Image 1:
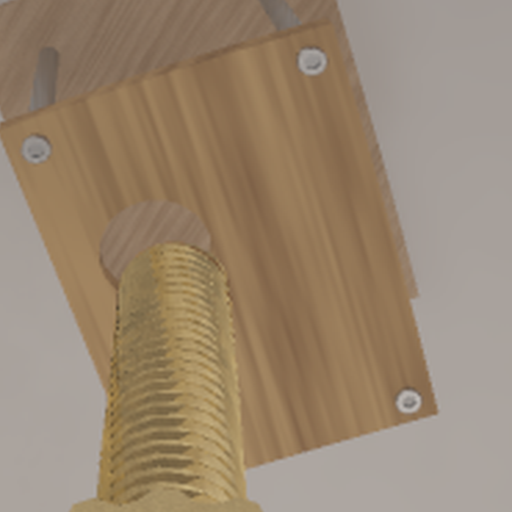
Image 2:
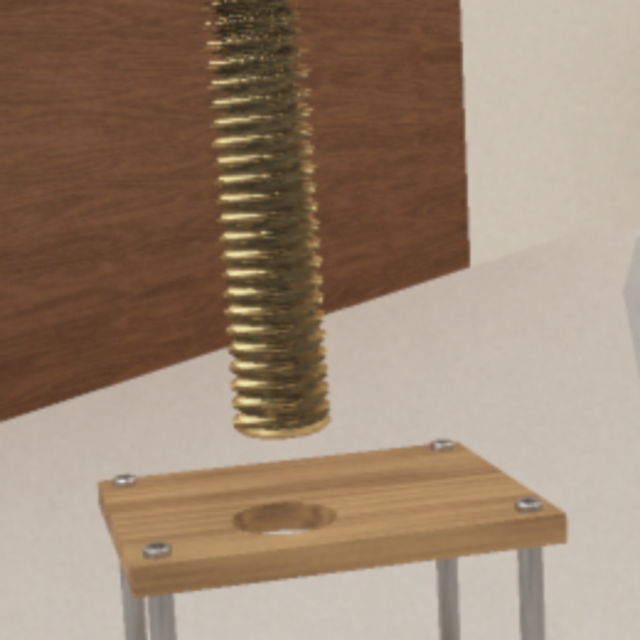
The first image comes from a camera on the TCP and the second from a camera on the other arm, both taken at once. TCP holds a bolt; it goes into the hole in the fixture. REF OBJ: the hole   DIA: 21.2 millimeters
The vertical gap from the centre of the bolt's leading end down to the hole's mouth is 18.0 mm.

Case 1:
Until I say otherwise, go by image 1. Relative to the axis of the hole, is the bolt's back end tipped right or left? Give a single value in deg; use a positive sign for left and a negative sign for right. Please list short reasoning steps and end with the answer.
Tip at (174, 291)
50 mm back along its center line: (172, 422)
If it were straight, that would be at (192, 423)
The difference has a component of 19.9 px left
At about 6.93 px/mm, that's 19.9 / 6.93 = 2.9 mm
Its back end leans asin(2.9 / 50) = 3° that way, so its tip points right
Final answer: 3
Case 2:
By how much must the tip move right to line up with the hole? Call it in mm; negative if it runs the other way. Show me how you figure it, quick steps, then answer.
Tip at (174, 291), hole at (155, 252)
Gap along the axis ≈ 18.0 mm
Pushed straight in, it lands at (169, 254)
Its miss has a component of 13.2 px right
Scale that way ≈ 5.35 px/mm
Offset = 13.2 / 5.35 = 2.5 mm
Final answer: -2.5
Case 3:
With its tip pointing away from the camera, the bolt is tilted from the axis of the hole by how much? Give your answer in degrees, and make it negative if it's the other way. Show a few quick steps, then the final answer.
If it were straight, the bolt would be seen about 23° from end-on
It's seen about 22° from end-on
Its back end leans 23 - 22 = 1° toward the camera, so its tip points away from the camera
Final answer: 1
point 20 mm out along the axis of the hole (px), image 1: (160, 293)
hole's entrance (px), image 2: (284, 517)
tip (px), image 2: (282, 425)
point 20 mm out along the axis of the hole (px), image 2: (278, 419)
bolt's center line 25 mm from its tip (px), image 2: (274, 302)
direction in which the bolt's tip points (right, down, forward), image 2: [0.07, 0.98, 0.20]
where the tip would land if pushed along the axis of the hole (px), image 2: (287, 514)
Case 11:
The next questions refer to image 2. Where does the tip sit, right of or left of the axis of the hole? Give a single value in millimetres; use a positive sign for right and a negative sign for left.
0.7
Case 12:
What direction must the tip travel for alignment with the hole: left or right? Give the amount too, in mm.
0.7 mm left
